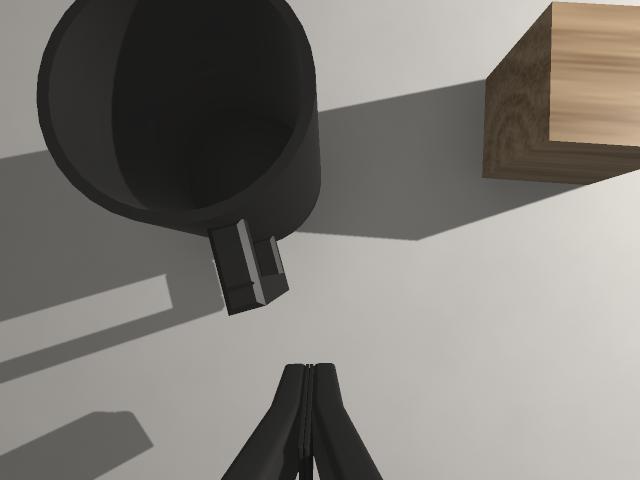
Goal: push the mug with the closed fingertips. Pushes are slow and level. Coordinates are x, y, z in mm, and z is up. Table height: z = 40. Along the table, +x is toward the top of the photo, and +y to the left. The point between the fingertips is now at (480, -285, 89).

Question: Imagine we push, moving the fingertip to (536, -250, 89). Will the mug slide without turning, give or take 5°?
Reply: No.

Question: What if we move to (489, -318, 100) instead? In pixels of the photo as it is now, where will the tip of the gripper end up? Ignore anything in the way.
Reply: (395, 375)

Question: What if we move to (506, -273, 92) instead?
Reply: (280, 325)
